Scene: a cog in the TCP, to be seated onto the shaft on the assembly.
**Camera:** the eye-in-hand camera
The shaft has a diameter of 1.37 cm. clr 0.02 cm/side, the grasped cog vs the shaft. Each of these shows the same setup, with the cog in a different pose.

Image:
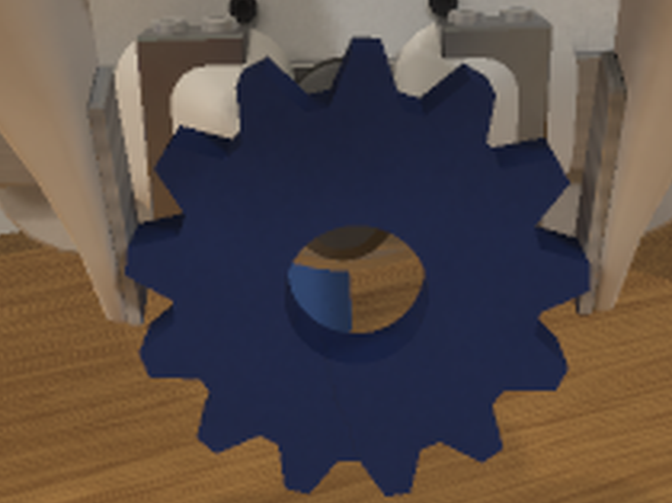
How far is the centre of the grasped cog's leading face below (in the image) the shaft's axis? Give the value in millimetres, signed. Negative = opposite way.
-0.4
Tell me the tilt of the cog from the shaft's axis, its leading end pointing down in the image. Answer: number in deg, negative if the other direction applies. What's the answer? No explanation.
-3

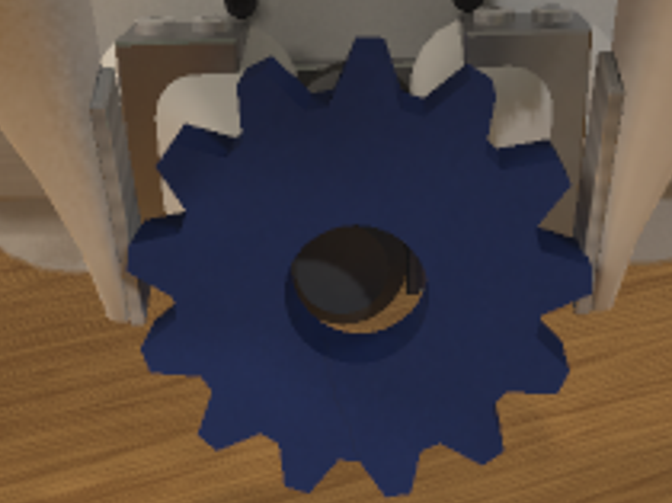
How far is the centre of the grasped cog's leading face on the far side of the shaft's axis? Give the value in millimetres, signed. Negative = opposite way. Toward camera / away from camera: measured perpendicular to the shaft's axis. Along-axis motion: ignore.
-0.6
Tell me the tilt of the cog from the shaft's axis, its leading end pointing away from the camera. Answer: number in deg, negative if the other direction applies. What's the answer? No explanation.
0

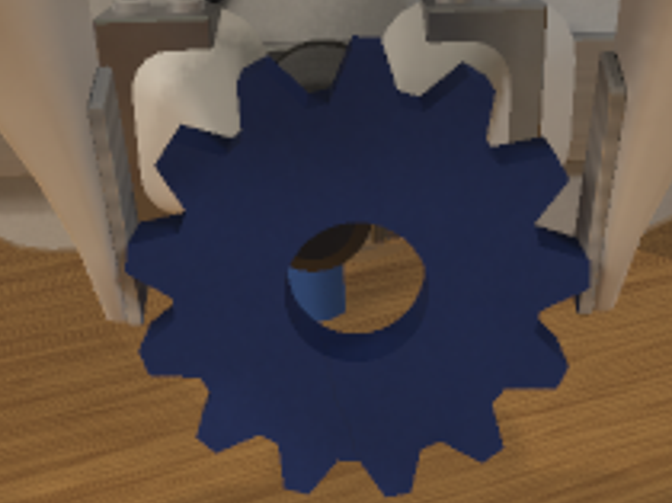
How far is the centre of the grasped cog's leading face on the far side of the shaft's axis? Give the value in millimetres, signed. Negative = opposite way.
2.1
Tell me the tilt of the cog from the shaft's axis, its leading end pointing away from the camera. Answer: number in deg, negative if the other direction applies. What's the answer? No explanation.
0

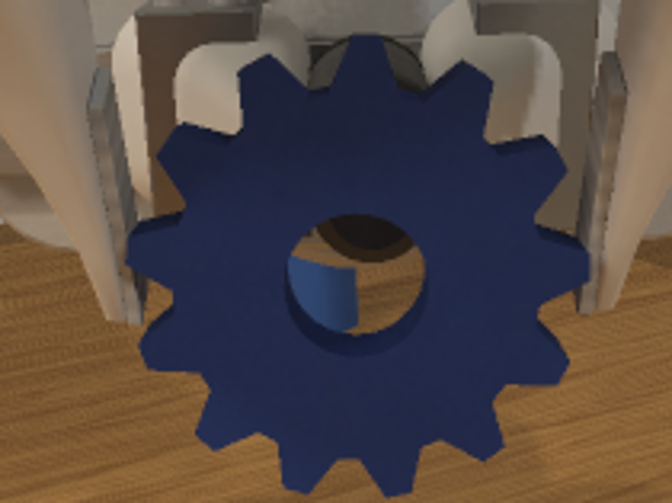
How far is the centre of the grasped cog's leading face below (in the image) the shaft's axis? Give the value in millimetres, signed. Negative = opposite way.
4.7
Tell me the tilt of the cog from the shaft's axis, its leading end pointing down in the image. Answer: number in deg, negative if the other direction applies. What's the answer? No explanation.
3

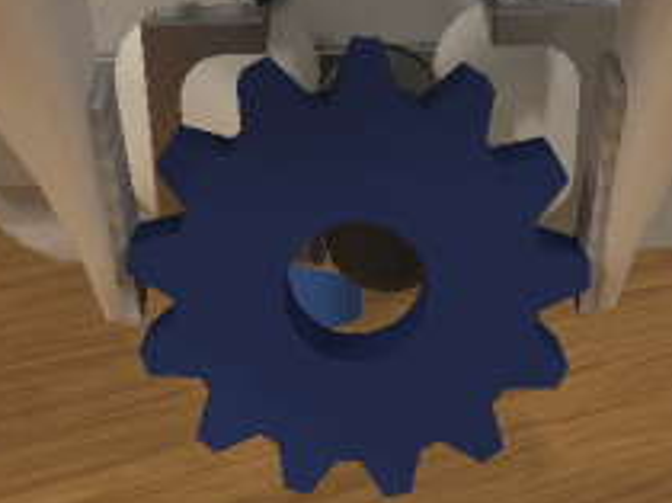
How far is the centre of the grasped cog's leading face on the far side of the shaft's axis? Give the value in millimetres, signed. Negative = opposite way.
2.9
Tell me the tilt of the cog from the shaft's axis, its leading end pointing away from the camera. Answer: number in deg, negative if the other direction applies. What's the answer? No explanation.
0

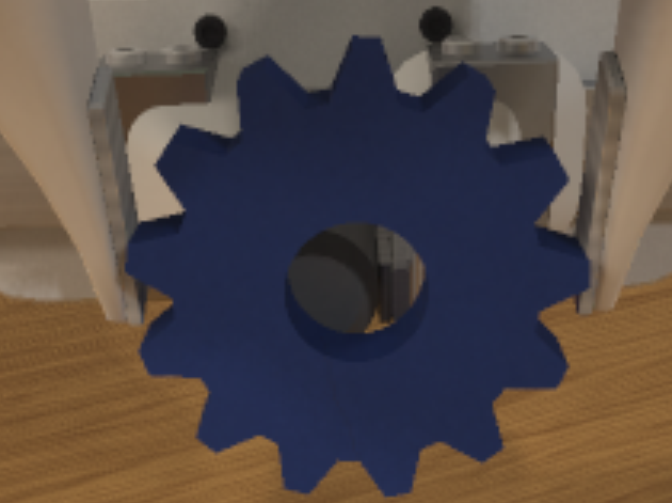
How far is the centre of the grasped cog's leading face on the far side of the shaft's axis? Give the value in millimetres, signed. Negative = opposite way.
-3.6
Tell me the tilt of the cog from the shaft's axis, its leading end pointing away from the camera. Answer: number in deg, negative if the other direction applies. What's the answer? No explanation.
0

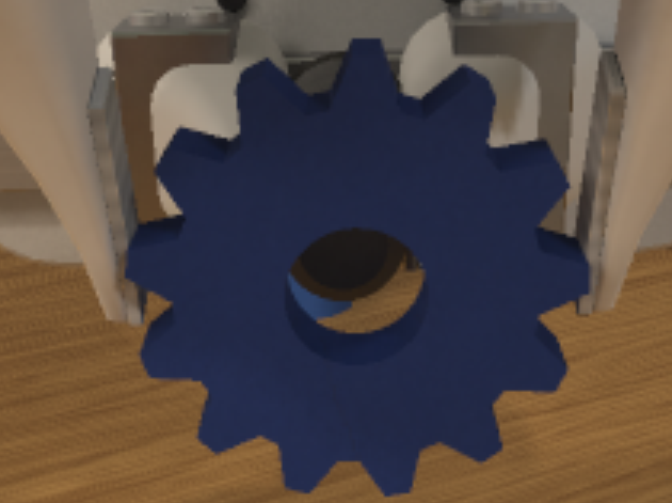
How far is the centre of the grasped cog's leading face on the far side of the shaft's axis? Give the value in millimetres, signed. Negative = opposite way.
0.7
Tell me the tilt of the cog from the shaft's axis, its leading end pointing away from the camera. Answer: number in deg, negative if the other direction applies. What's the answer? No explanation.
-2

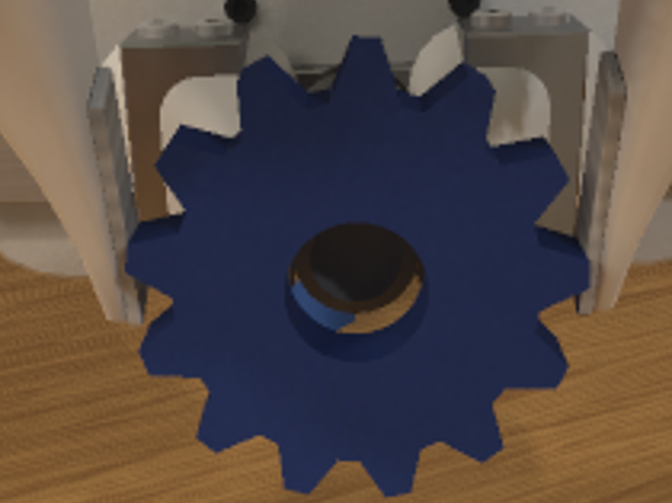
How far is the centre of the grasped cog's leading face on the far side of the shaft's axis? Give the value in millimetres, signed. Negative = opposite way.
0.0
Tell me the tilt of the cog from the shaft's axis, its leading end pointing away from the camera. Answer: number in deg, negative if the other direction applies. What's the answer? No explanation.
0
